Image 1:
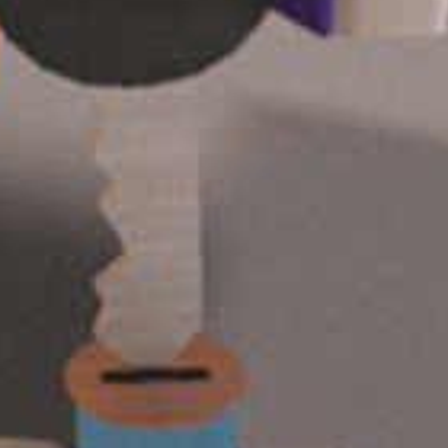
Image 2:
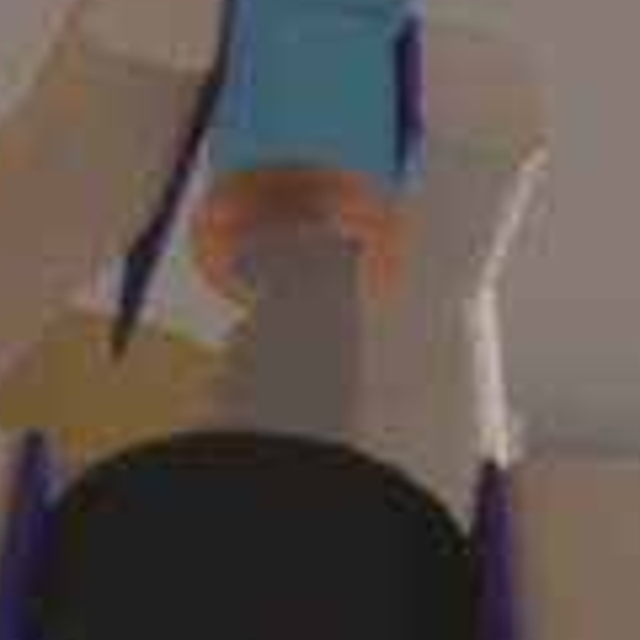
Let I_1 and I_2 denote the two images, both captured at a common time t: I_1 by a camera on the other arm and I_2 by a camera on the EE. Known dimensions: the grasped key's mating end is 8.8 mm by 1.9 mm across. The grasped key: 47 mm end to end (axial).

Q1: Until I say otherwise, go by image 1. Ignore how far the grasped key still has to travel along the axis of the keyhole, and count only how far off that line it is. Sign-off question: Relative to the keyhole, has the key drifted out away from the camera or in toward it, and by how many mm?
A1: Out away from the camera, 2 mm
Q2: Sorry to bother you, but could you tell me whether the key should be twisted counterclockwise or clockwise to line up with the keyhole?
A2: Clockwise
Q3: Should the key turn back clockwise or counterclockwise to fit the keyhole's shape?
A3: clockwise
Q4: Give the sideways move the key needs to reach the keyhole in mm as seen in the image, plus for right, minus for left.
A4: +1 mm
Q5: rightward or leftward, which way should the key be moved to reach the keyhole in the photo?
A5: rightward
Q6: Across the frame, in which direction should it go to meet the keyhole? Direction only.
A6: right
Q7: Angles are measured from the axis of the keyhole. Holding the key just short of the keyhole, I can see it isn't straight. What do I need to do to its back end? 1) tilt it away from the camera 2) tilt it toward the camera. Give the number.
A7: 2
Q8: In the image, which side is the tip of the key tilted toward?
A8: Right
